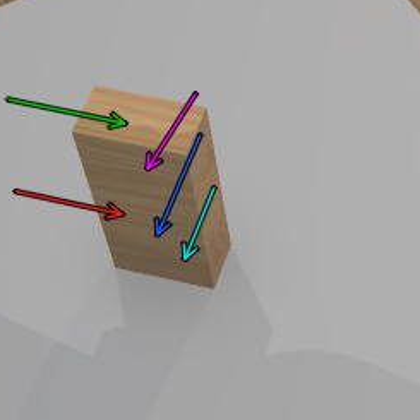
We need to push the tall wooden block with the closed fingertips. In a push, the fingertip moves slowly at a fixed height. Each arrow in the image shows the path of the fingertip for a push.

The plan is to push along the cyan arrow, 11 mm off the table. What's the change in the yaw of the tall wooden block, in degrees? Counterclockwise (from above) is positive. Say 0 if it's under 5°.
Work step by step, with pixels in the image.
The push goes from [214, 187] to [185, 258].
In the image, it goes mostly down.
The center of mass is at [157, 192]. Projected to the push's height, it's at [170, 244].
The push's line passes right of the center of mass.
Pushing down, right of the center of mass, turns it clockwise.
Answer: -35
